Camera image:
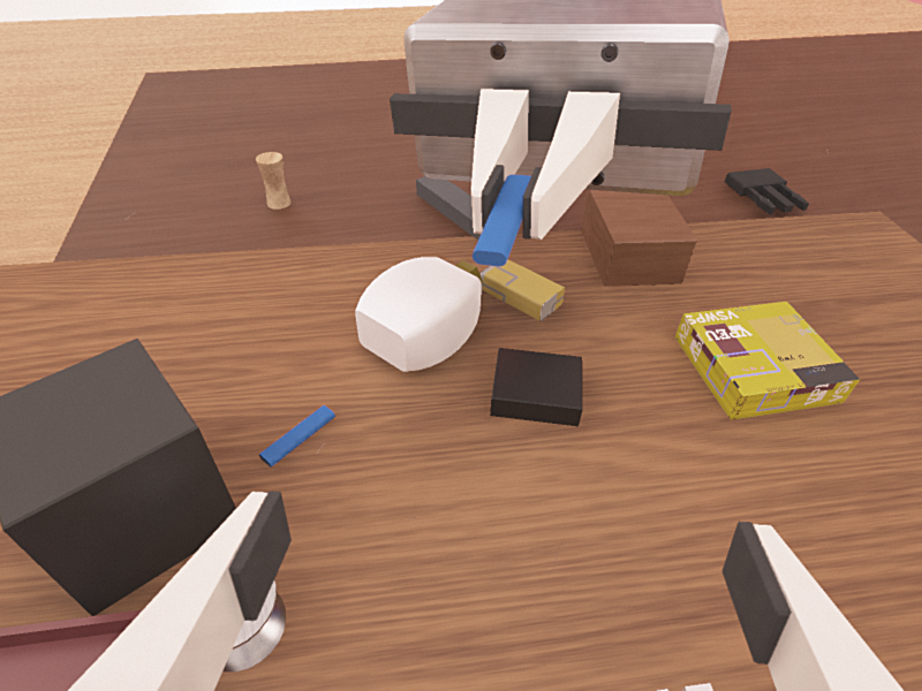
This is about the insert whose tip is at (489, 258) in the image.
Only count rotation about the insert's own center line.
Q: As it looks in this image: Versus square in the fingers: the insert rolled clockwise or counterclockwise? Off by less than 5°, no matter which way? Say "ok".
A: ok
